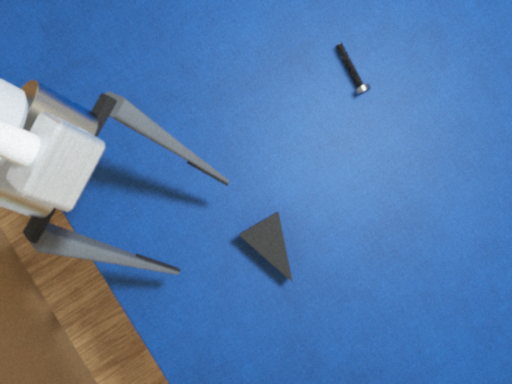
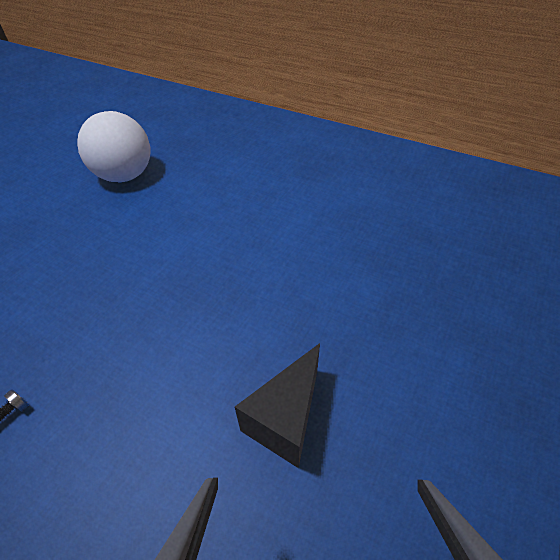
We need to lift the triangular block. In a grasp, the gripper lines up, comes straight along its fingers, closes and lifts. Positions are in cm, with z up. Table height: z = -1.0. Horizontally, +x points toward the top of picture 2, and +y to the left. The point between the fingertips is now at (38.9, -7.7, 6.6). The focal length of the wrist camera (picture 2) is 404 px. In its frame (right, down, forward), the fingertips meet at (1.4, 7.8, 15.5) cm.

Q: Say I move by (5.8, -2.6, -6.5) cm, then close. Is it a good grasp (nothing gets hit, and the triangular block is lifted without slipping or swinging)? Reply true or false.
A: false

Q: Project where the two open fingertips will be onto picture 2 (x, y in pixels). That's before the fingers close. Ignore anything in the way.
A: (285, 409) and (413, 410)

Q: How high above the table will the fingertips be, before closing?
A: 1.1 cm

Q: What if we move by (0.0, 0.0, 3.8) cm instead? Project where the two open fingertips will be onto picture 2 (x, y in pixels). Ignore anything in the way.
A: (201, 448) and (445, 450)

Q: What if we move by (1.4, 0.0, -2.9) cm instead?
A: (229, 466) and (395, 468)
